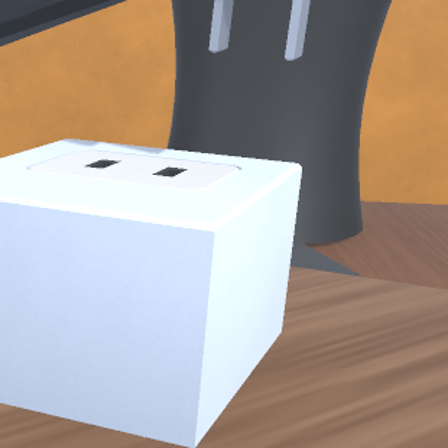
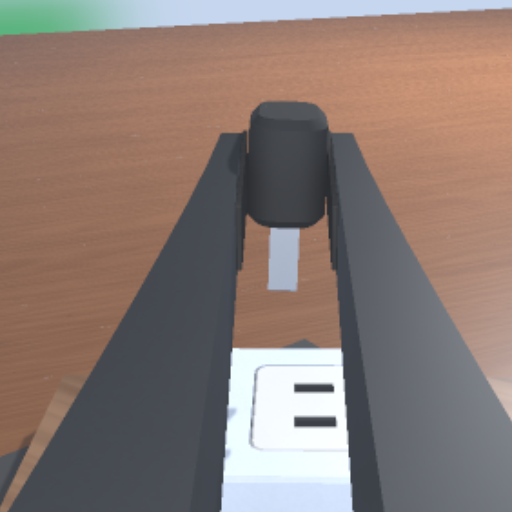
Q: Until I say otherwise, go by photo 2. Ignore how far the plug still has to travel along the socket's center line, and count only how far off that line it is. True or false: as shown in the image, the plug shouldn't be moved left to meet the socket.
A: True
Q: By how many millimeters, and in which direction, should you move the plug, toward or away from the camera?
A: 17.3 mm toward the camera
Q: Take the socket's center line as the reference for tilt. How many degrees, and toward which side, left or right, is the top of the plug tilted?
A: 2 degrees, right
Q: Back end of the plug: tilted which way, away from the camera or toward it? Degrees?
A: Away from the camera, 2°
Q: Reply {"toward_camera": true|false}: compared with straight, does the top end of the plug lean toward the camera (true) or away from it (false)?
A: {"toward_camera": false}
